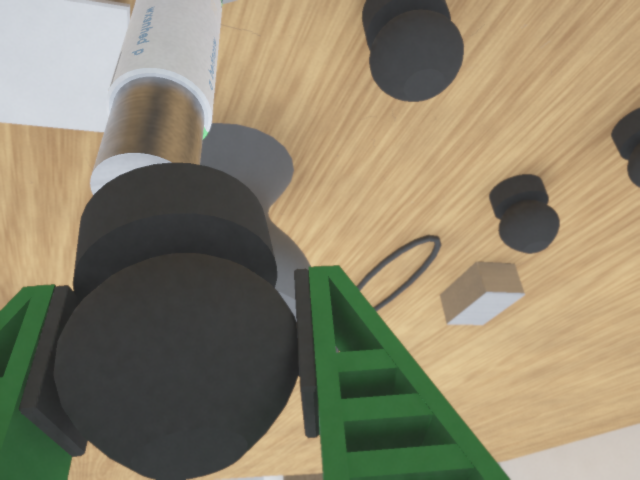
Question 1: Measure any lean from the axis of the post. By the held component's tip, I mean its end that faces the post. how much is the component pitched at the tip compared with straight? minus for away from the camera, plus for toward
-7°

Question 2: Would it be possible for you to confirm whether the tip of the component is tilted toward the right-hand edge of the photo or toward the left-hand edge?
It is tilted toward the left-hand edge.

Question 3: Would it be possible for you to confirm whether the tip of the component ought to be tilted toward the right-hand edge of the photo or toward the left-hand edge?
It ought to be tilted toward the right-hand edge.

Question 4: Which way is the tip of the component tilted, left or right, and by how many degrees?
Left, 7 degrees

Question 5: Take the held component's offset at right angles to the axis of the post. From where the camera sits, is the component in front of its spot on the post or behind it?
in front

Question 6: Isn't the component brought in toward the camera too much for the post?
Yes

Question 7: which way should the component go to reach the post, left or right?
left

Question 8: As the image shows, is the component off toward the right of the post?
Yes
